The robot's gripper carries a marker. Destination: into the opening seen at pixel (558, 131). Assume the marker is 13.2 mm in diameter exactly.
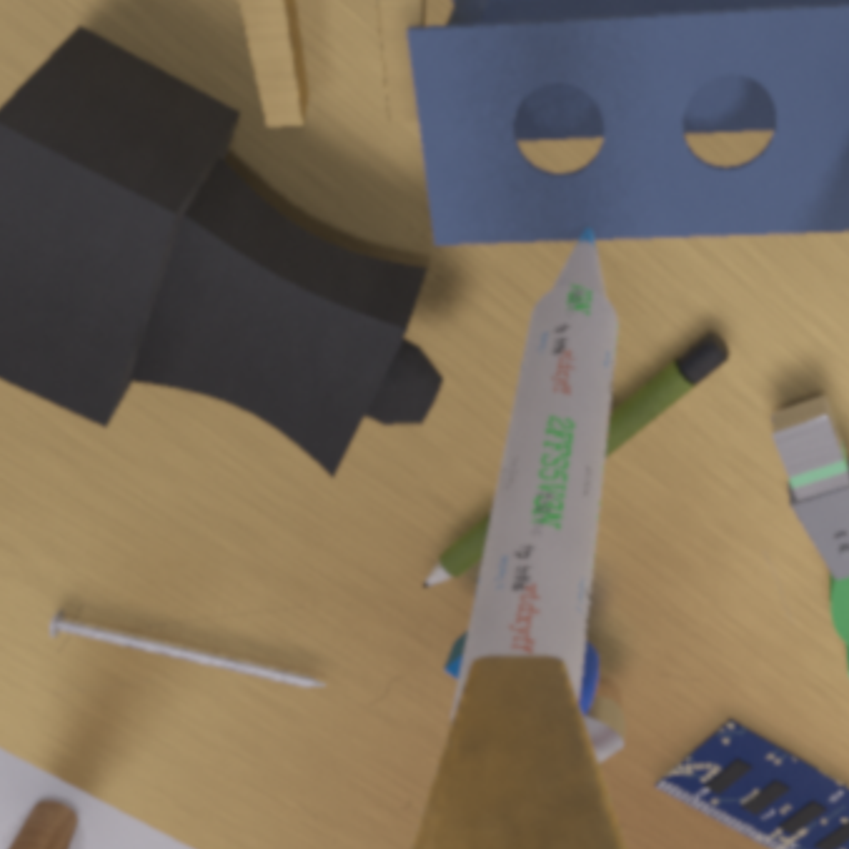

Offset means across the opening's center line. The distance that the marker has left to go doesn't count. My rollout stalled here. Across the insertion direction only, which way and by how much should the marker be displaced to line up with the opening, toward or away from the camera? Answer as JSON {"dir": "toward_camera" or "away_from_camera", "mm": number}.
{"dir": "toward_camera", "mm": 14.0}
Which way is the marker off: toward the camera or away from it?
Away from the camera, 14.0 mm.
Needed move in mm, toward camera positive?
14.0 mm
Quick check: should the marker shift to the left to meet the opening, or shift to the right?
It should shift to the left.
